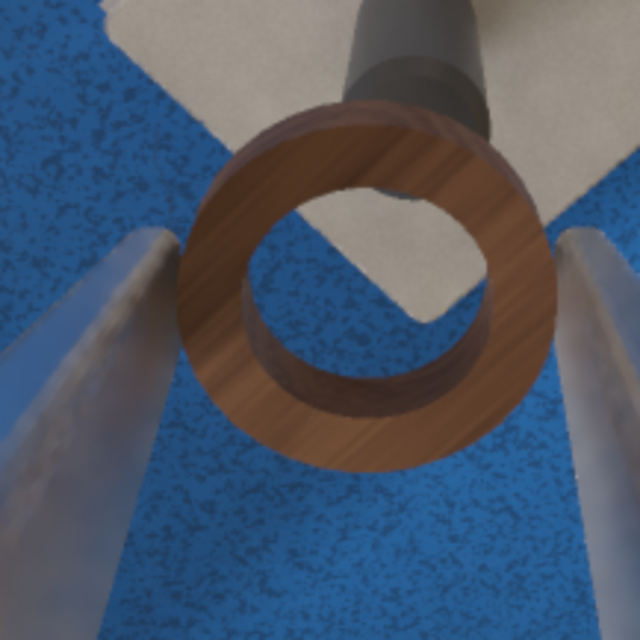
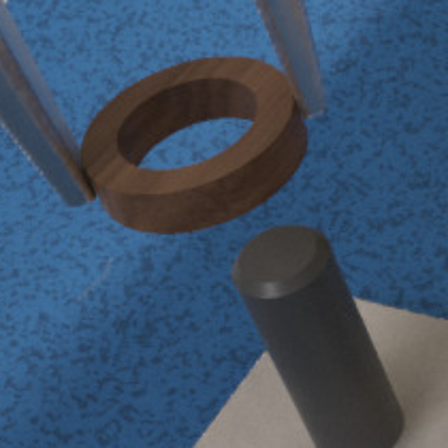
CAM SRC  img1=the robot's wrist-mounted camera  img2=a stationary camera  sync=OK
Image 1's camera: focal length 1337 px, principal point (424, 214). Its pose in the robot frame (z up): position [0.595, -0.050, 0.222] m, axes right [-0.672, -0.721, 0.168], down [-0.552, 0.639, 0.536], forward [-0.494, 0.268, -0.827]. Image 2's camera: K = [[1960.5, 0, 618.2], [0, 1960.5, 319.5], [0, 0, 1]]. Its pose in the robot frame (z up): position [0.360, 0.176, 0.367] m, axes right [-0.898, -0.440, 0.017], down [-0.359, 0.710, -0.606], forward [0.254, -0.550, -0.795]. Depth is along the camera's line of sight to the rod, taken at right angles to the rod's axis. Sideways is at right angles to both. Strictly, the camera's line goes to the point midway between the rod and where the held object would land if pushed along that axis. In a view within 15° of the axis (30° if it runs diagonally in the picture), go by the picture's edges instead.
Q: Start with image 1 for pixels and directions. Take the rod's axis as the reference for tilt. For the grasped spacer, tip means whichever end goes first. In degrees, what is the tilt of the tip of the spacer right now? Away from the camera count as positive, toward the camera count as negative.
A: +2.7°

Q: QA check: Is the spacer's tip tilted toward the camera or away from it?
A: The tip is tilted 2.7° away from the camera.

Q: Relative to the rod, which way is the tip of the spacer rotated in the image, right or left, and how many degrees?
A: Left, 1.8 degrees

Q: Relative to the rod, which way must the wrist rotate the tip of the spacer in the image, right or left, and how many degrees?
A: Right, 1.8 degrees

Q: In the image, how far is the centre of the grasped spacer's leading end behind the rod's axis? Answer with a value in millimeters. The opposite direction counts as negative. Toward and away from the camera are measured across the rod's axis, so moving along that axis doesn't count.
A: 5

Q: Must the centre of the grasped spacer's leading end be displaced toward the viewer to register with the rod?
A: Yes
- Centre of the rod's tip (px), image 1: (414, 134)
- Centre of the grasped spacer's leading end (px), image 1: (368, 272)
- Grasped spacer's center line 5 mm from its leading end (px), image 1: (368, 290)
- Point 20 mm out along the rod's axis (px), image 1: (412, 193)
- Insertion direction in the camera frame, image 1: [0.00, -0.39, 0.92]
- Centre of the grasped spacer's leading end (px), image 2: (204, 163)
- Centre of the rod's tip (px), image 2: (277, 253)
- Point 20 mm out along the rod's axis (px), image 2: (242, 177)
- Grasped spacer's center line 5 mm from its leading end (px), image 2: (194, 141)
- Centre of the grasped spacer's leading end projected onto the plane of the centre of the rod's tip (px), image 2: (259, 279)
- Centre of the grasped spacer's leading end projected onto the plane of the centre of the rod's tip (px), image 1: (377, 172)
